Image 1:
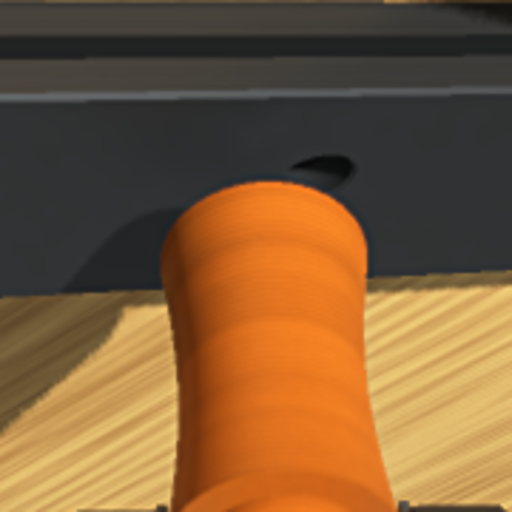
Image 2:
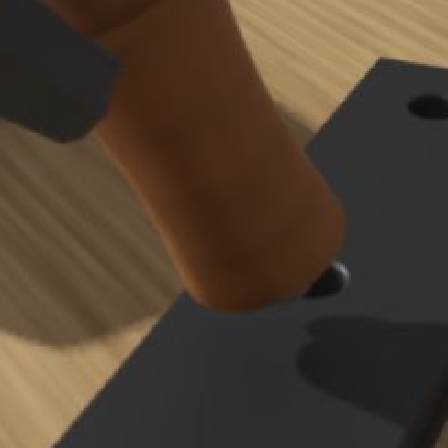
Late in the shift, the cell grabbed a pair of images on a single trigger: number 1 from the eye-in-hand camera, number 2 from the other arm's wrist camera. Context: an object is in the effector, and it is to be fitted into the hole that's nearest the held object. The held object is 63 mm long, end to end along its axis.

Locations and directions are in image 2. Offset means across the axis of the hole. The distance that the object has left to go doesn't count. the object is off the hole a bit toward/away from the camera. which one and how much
toward, 5.6 mm
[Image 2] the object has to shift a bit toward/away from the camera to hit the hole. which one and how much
away, 5.6 mm
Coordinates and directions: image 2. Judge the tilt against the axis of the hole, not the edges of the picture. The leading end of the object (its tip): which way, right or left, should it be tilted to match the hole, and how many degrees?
Left, 19.8°
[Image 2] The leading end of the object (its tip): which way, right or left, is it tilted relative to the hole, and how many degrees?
Right, 19.8°
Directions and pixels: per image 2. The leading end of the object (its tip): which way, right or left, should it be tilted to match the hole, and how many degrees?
Left, 19.8°
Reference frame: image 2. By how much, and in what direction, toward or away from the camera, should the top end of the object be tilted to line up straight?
10.7° away from the camera
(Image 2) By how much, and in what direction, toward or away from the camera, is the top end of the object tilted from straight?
10.7° toward the camera
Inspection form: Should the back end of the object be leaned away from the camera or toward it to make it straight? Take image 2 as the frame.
The back end should be leaned 10.7° away from the camera.
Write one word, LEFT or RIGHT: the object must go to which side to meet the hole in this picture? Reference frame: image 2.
RIGHT
